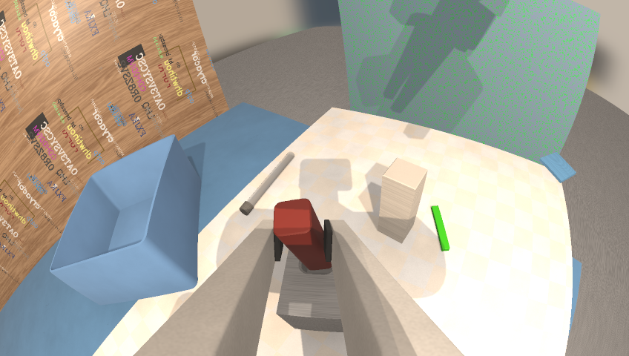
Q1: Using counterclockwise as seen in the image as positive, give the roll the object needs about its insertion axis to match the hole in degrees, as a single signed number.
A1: -8
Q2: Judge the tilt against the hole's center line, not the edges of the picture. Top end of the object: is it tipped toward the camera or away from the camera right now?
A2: toward
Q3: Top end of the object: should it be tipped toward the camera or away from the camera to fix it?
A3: away
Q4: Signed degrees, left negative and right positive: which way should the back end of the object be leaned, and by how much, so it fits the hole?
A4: +6°
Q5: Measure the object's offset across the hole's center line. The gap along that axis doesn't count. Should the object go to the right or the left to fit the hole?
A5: It should go to the left.
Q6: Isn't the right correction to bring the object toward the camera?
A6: No
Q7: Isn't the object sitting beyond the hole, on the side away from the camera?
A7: No
